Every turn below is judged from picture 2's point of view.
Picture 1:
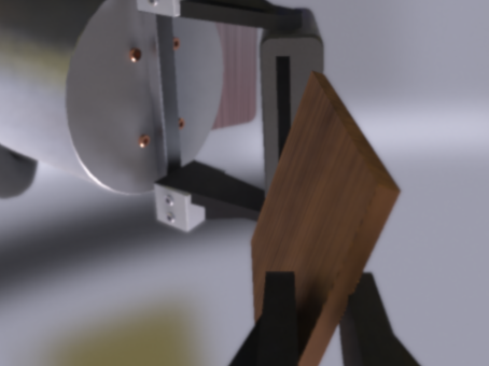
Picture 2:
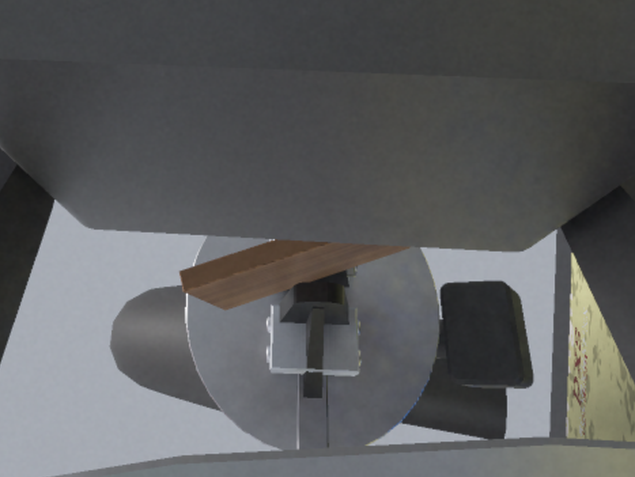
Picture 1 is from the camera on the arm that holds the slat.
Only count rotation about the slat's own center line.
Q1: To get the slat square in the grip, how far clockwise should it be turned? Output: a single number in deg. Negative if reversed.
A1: 19
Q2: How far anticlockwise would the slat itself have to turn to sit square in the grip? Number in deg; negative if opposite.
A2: -19
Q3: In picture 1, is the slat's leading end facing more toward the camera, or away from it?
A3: away
